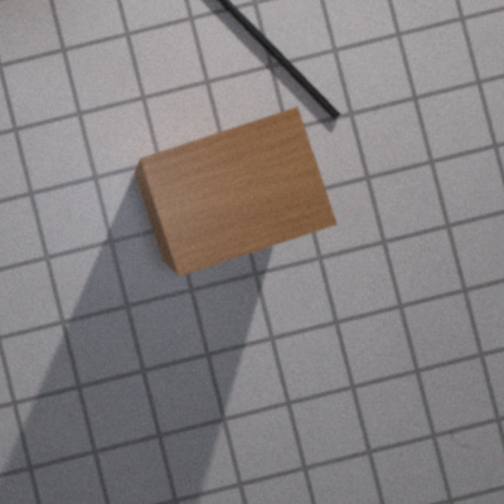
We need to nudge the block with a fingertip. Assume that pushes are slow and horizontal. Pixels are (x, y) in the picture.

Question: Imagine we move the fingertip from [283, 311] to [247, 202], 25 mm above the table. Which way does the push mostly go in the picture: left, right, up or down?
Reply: up

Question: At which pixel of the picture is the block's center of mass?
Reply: [220, 194]

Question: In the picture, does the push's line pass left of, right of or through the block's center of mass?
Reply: Right of it

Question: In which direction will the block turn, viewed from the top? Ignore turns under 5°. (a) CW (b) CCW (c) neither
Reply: b
